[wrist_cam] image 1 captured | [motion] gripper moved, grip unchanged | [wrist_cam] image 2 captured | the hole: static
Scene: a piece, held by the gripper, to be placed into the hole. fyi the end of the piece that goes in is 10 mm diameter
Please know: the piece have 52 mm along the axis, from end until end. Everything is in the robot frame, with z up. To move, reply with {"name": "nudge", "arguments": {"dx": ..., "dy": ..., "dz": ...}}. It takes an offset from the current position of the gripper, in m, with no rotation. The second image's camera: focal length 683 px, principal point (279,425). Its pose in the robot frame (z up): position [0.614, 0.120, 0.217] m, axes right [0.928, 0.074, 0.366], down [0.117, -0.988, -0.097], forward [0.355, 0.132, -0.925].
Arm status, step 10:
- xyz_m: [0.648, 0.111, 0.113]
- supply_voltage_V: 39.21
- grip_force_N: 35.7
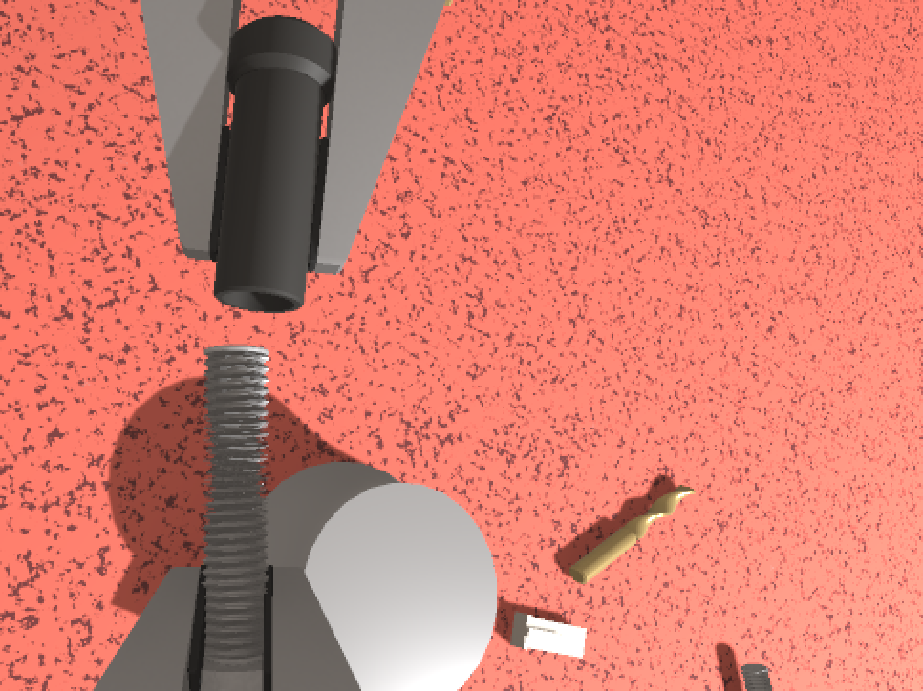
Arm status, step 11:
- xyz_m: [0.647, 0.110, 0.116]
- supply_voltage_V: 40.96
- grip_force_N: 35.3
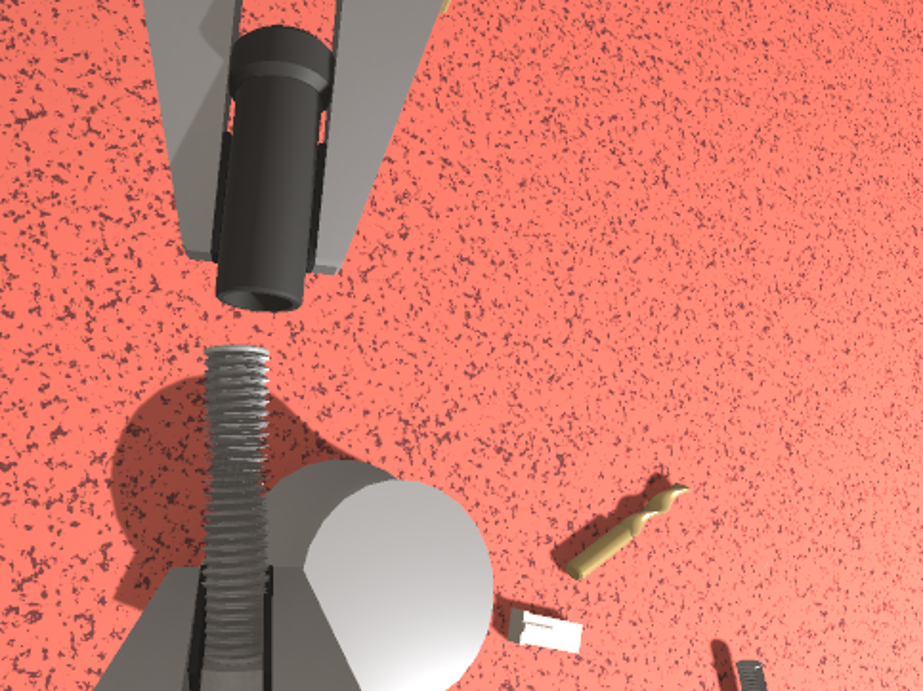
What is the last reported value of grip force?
35.3 N
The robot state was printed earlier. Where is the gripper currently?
[0.647, 0.110, 0.116]
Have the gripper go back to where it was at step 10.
{"name": "nudge", "arguments": {"dx": 0.001, "dy": 0.001, "dz": -0.003}}
